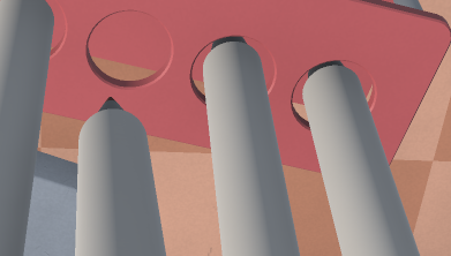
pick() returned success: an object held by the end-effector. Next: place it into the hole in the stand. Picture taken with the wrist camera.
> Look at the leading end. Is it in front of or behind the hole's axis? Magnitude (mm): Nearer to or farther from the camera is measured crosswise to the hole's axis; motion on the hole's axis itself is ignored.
behind, 7.5 mm

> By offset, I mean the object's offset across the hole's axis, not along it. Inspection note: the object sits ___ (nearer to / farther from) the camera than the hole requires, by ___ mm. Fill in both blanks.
Farther from, 7.5 mm

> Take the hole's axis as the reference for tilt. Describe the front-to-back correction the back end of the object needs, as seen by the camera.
Leaning away from the camera

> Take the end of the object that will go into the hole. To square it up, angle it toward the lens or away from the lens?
Toward the lens

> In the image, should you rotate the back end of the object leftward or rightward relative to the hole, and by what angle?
Leftward, 2°

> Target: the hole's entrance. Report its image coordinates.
(129, 51)

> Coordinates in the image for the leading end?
(110, 99)

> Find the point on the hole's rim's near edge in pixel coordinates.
(130, 11)

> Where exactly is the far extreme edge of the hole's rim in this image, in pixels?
(128, 88)

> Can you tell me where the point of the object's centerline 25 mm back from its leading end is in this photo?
(112, 135)

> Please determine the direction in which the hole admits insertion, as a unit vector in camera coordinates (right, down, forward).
[0.01, -0.64, 0.77]

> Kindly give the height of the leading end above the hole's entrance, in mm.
8.2 mm

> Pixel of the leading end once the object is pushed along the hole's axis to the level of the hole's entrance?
(111, 81)
